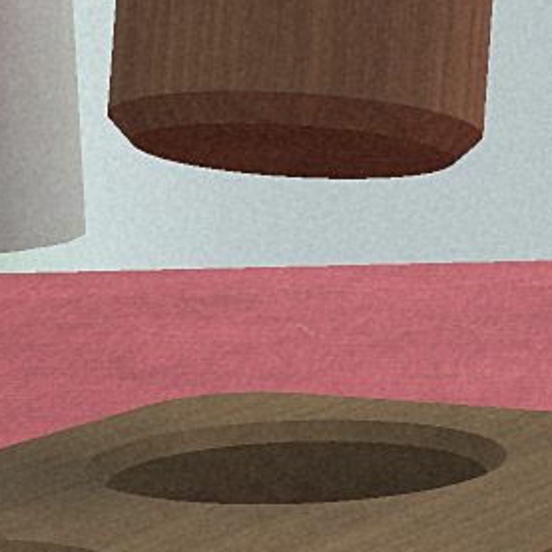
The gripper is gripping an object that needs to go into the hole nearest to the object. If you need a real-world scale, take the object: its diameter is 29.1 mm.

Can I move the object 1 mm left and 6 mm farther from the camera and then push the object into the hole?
No. That move goes the wrong way. Swing the object's upper end 6 degrees left and 14 degrees closer to the camera, pivoting on its lower end. Move the object 1 mm left and 6 mm closer to the camera. Then push it straight in.
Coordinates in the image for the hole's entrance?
(294, 459)
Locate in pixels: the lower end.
(292, 152)
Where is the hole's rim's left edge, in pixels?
(104, 465)
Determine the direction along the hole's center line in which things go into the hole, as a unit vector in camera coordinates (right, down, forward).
[0.05, 0.98, 0.20]
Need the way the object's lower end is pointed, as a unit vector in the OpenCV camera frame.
[-0.08, 1.00, -0.04]
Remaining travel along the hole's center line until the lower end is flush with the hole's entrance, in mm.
23 mm
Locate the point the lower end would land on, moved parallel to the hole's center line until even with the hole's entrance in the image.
(302, 444)
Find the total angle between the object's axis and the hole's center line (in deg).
15 degrees
